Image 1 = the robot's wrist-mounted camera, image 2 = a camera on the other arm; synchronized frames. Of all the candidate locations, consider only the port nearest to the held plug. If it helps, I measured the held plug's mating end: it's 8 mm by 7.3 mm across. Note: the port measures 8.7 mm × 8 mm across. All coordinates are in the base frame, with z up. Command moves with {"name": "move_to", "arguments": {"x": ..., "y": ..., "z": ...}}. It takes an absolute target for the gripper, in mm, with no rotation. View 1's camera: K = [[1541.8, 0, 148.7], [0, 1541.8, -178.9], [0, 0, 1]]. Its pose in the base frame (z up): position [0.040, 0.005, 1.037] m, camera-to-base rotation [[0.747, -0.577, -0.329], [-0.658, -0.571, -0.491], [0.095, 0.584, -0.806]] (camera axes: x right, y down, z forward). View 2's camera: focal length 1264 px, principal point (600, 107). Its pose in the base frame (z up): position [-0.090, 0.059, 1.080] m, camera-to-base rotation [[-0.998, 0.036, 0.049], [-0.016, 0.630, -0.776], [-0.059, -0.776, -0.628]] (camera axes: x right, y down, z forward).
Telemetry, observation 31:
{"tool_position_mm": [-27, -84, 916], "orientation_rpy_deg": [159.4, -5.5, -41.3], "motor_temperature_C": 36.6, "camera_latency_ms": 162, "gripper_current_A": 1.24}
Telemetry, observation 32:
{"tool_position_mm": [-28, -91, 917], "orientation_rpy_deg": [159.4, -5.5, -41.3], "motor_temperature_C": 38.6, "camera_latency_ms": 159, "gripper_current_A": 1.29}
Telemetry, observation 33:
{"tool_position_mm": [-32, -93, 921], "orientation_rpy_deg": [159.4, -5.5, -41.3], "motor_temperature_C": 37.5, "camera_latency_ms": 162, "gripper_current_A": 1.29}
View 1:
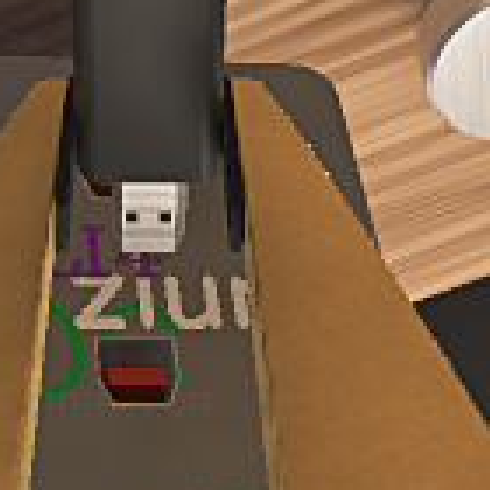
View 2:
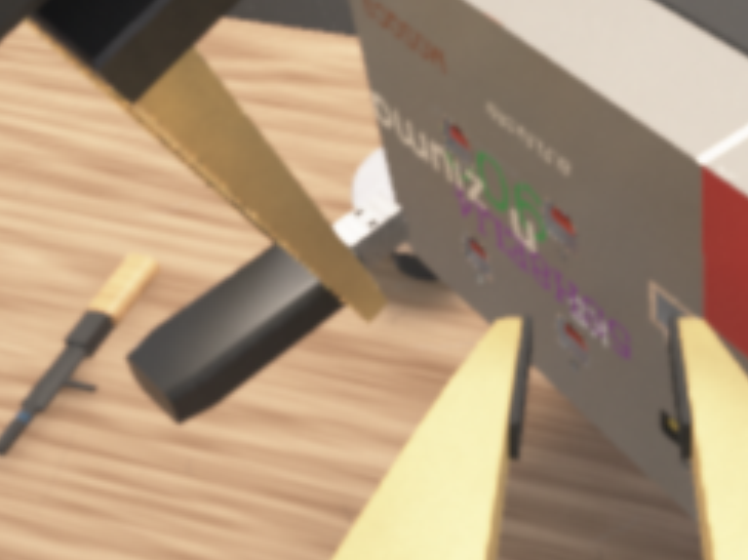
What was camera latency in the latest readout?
162 ms
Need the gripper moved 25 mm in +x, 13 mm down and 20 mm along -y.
{"name": "move_to", "arguments": {"x": -7, "y": -113, "z": 908}}
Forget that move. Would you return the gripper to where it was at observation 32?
{"name": "move_to", "arguments": {"x": -28, "y": -91, "z": 917}}
